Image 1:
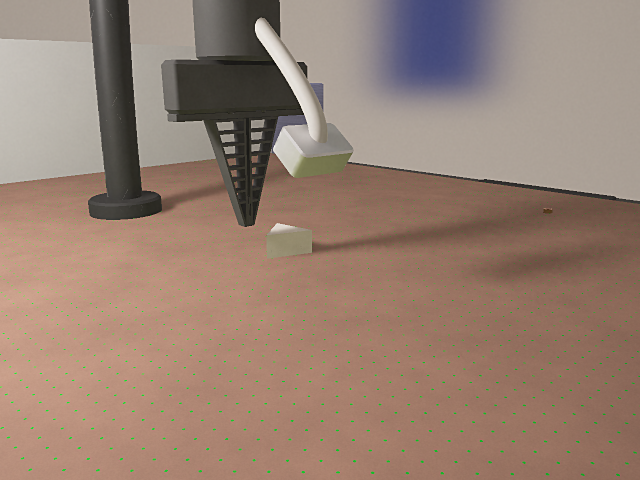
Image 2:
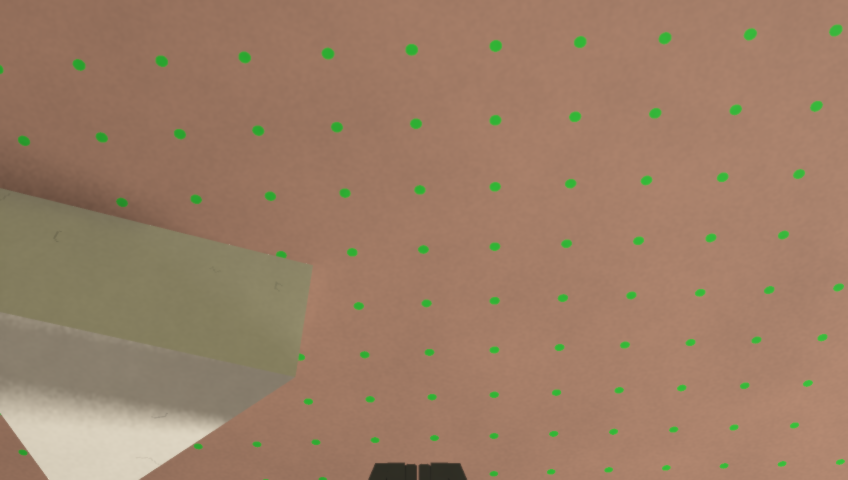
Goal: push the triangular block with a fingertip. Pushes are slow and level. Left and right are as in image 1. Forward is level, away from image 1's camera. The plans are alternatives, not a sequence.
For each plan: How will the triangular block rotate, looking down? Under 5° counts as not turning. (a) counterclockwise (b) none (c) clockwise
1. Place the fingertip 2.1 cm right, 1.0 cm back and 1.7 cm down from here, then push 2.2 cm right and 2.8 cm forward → a
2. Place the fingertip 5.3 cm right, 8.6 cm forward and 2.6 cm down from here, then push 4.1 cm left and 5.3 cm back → a
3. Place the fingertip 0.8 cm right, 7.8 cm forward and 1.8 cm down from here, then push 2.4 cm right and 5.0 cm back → c
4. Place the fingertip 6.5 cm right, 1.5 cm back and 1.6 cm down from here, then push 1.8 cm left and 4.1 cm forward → a
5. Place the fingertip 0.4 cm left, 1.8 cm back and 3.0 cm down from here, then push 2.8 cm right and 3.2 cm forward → b
